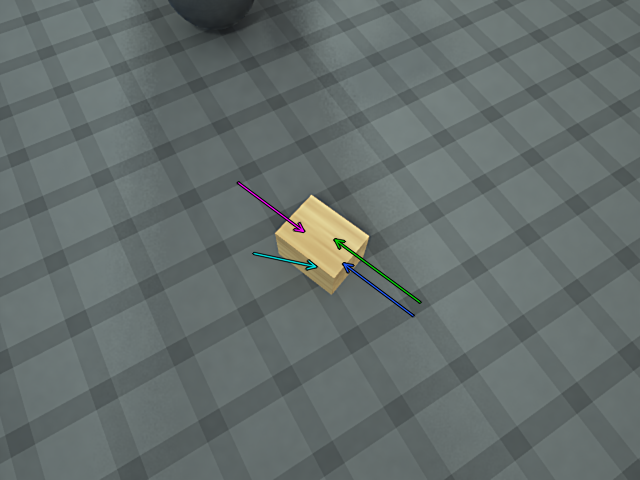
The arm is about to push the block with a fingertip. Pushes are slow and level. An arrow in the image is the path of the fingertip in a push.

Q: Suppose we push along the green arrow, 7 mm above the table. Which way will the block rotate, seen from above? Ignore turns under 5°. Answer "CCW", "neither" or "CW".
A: CCW
